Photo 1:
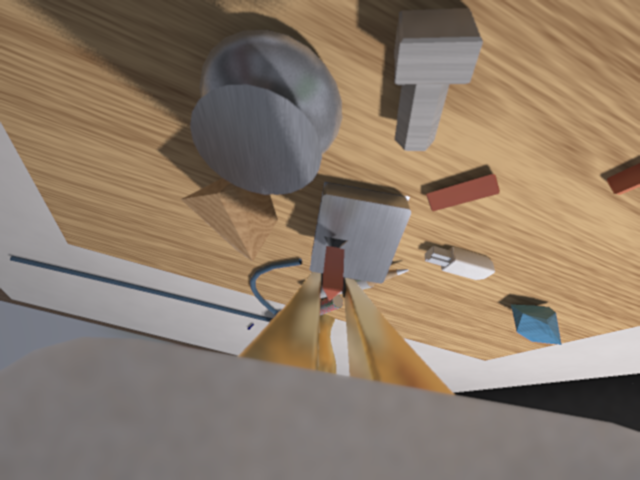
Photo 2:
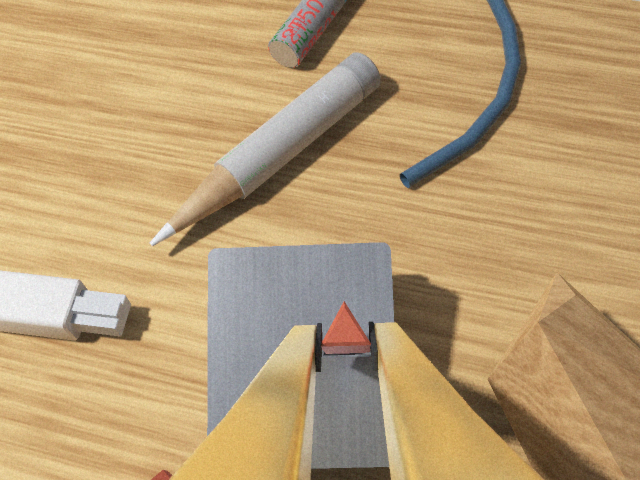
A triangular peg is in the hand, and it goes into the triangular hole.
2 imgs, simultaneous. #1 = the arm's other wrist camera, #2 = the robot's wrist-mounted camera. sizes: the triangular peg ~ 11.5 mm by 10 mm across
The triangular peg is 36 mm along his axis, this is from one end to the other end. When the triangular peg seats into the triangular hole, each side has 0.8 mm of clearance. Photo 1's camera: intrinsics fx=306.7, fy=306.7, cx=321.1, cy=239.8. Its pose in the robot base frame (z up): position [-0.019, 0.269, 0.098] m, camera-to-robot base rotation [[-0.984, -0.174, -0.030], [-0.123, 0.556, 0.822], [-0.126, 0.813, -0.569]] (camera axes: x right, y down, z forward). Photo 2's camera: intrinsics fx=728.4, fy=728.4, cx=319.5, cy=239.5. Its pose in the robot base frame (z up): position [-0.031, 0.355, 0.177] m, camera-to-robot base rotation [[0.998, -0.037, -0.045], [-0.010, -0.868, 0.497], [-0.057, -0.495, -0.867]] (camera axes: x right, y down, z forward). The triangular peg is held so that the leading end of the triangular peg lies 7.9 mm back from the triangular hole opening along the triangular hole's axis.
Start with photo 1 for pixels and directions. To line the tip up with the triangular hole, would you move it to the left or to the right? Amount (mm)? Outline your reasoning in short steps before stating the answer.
Tip at [334, 250], triangular hole at [334, 243]
Gap along the axis ≈ 7.9 mm
Pushed straight in, it lands at [335, 243]
Its miss has a component of 0.1 px to the right
Scale that way ≈ 1.56 px/mm
Offset = 0.1 / 1.56 = 0.1 mm
So: 0.1 mm left
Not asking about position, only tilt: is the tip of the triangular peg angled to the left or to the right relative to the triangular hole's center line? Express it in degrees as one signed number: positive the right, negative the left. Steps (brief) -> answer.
Tip at [334, 250]
30 mm back along its center line: [331, 285]
If it were straight, that would be at [331, 285]
The difference has a component of 0.0 px to the right
At about 1.84 px/mm, that's 0.0 / 1.84 = 0.0 mm
Its tail end leans asin(0.0 / 30) = 0° that way
So: 0
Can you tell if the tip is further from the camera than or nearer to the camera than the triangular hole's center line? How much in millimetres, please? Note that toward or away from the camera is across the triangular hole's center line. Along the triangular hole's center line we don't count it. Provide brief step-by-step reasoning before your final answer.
Tip at [334, 250], triangular hole at [334, 243]
Gap along the axis ≈ 7.9 mm
Pushed straight in, it lands at [335, 243]
Its miss has a component of 0.9 px nearer to the camera
Scale that way ≈ 1.23 px/mm
Offset = 0.9 / 1.23 = 0.7 mm
So: 0.7 mm nearer
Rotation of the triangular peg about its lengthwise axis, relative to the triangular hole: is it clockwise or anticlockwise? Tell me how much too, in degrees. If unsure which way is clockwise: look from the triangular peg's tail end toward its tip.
0°
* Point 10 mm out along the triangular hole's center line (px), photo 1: [334, 253]
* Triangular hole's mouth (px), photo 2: [347, 340]
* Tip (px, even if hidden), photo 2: [347, 340]
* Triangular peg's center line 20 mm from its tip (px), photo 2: [346, 335]
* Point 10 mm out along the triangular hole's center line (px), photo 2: [347, 337]
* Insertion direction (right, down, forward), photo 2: [0.05, 0.20, 0.98]
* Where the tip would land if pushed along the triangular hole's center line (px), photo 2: [347, 342]
